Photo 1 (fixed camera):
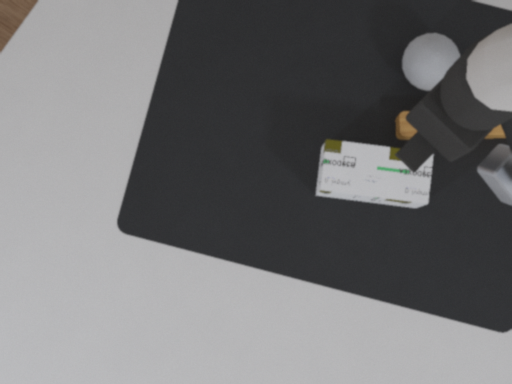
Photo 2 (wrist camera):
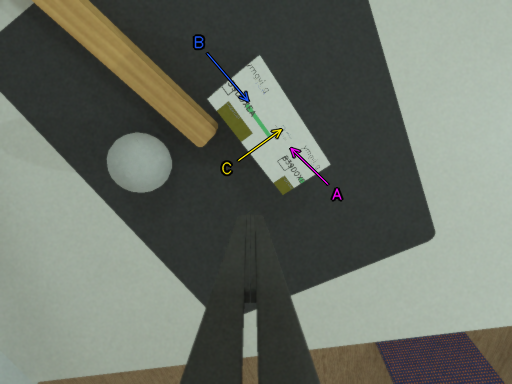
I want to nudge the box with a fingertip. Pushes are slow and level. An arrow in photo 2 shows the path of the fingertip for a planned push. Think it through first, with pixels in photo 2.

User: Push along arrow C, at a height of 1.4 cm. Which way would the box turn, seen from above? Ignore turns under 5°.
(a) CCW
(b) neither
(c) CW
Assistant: Center of mass: (270, 125)
Path: (238, 160) to (281, 129)
Looking along the push, its line passes 1.5 cm right of the center of mass.
Pushing on the right turns it counterclockwise.
Answer: a
